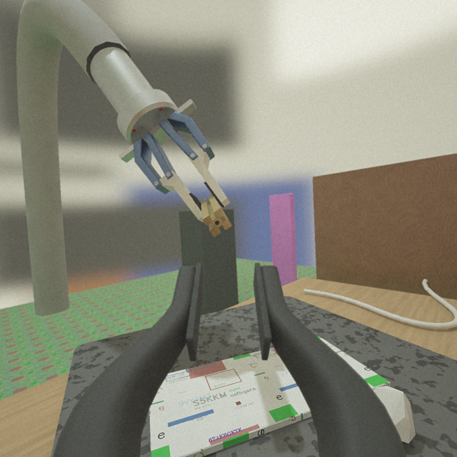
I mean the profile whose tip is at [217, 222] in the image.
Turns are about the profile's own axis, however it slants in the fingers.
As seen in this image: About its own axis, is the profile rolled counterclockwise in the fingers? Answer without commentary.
no

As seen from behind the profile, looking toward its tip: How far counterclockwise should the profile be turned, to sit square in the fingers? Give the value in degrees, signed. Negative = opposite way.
-4
